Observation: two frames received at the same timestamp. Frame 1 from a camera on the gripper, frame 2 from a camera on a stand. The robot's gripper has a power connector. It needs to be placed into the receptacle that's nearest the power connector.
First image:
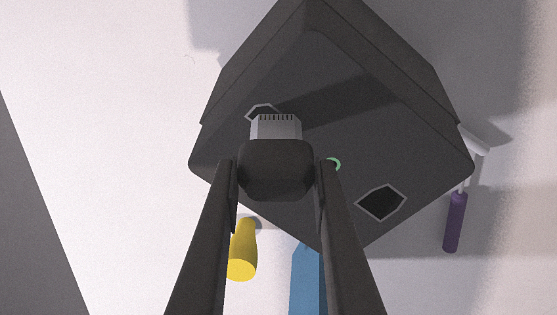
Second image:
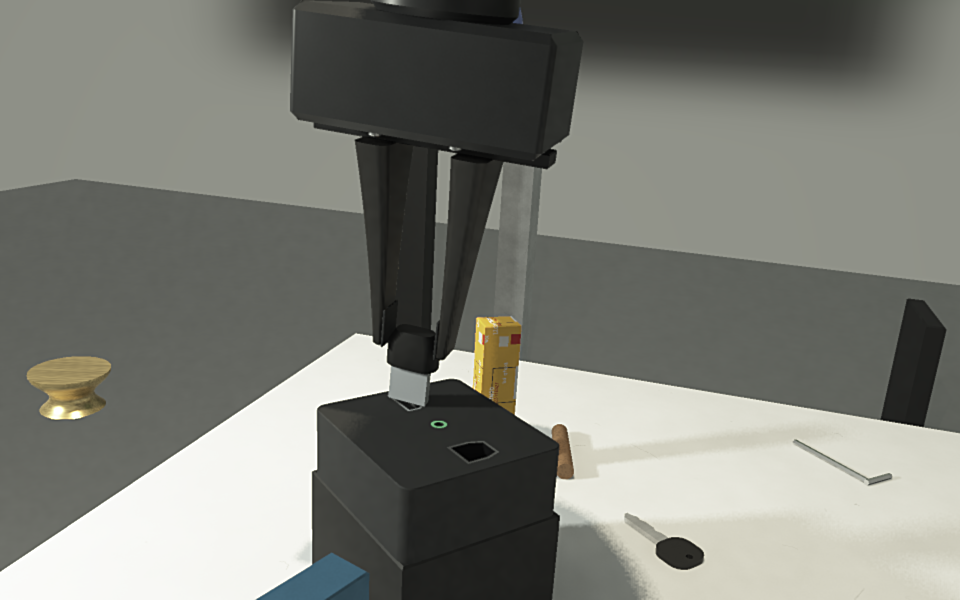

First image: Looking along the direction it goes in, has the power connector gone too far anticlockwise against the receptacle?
Yes
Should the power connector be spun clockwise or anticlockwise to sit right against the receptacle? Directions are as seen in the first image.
clockwise
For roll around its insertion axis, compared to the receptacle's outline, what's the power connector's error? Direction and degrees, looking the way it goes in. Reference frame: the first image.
Counterclockwise 38.7°
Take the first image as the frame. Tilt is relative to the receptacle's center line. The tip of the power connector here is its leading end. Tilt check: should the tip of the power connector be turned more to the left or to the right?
right
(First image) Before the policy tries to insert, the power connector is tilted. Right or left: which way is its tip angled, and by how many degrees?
Left, 4.9 degrees
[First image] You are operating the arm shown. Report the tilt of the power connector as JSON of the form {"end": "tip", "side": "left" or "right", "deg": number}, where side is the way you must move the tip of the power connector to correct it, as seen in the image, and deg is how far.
{"end": "tip", "side": "right", "deg": 4.9}
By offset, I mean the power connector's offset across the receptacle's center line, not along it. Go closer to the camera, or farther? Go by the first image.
Farther.
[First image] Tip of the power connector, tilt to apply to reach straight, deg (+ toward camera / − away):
-2.9°
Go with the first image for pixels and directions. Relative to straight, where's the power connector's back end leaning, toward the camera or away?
It's leaning away from the camera.
